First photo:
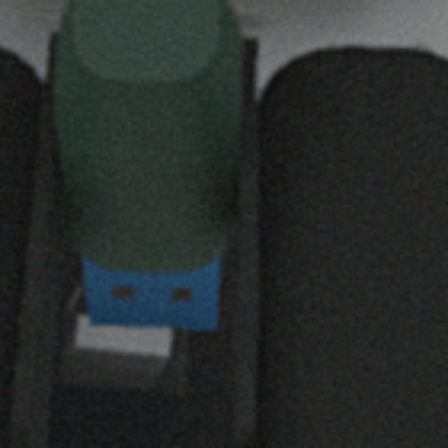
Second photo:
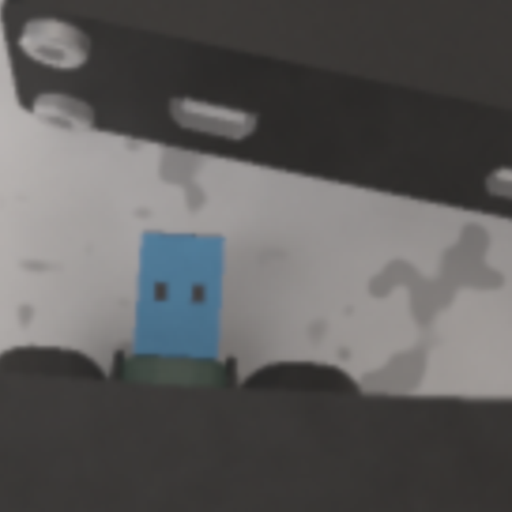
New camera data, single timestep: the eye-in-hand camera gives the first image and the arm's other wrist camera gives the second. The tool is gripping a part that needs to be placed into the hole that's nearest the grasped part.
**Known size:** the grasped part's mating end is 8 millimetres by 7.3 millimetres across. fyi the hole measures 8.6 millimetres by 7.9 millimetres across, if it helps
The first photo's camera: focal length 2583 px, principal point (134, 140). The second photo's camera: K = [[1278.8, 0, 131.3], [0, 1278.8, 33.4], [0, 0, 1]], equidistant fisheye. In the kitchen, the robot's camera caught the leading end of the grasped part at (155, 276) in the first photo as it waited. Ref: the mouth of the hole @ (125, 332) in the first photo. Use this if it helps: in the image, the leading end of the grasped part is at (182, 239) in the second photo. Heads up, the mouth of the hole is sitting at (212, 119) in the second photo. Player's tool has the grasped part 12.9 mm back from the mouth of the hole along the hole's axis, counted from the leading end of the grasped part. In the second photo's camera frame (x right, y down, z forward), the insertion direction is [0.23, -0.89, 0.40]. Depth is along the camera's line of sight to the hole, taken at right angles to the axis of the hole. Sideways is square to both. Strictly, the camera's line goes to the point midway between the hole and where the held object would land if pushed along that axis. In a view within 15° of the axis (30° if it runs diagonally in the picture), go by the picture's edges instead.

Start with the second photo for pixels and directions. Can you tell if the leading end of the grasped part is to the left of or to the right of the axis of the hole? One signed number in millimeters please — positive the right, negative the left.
0

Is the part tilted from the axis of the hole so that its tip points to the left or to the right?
Left

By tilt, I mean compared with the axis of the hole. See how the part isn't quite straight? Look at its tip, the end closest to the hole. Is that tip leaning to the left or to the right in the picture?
Left

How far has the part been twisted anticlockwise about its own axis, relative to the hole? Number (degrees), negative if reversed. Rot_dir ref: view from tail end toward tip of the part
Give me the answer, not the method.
+1

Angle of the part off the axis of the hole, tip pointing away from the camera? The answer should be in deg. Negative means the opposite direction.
-5

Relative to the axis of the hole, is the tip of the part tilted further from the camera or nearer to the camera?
Nearer

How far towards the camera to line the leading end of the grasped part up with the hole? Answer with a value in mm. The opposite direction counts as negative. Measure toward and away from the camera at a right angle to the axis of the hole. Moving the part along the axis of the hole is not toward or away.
0

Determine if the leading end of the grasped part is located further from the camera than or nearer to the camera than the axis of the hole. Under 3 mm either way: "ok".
ok
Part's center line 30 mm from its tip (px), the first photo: (147, 48)
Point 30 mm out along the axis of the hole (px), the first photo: (194, 181)
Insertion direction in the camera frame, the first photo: [-0.13, 0.36, 0.93]
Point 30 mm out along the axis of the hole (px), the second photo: (145, 408)
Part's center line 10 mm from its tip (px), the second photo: (176, 340)
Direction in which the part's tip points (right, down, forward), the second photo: [0.07, -0.94, 0.32]
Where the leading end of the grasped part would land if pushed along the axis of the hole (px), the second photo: (210, 119)
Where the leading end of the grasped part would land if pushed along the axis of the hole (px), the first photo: (128, 334)
